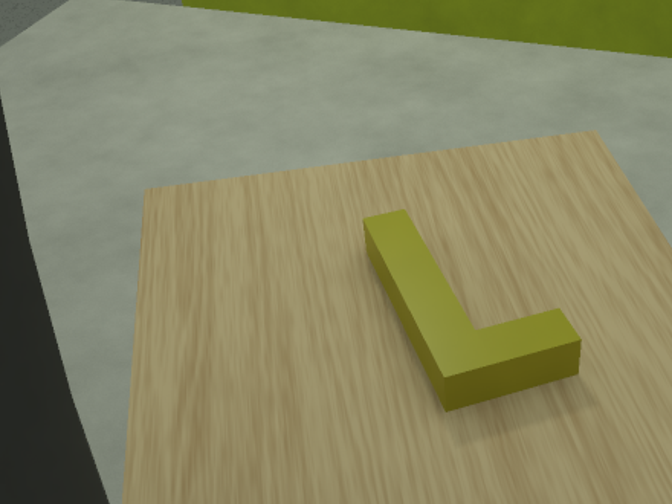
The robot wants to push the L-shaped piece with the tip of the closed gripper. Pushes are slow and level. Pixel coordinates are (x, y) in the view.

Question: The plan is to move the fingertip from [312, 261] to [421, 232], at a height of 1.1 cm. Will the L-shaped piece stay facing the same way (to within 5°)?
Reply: No.
